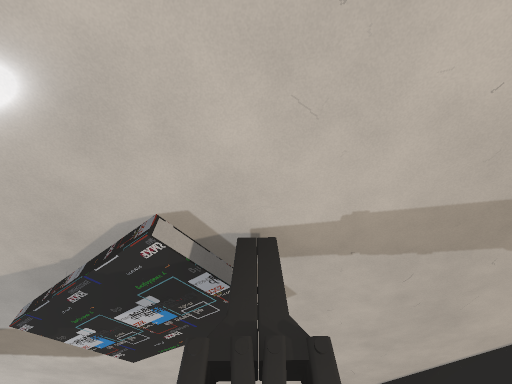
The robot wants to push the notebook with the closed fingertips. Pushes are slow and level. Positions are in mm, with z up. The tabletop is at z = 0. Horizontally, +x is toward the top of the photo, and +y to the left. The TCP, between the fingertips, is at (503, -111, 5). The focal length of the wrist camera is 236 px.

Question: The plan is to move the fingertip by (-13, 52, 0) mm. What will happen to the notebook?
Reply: It slides, and turns counterclockwise by about 15° (seen from above).
